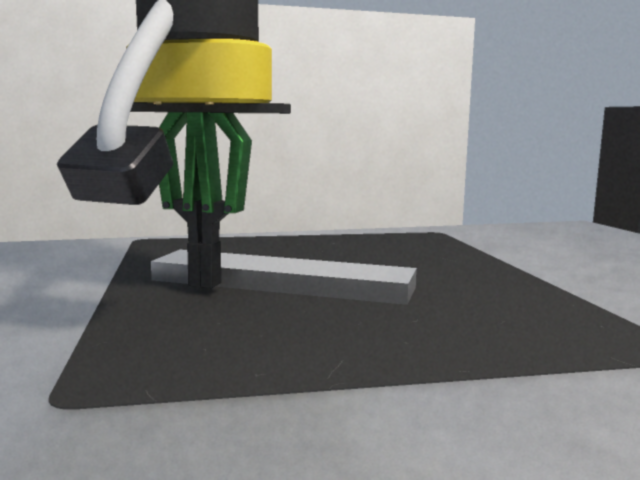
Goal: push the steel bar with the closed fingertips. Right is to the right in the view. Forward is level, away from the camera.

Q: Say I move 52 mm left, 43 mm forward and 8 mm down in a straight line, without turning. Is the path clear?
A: No
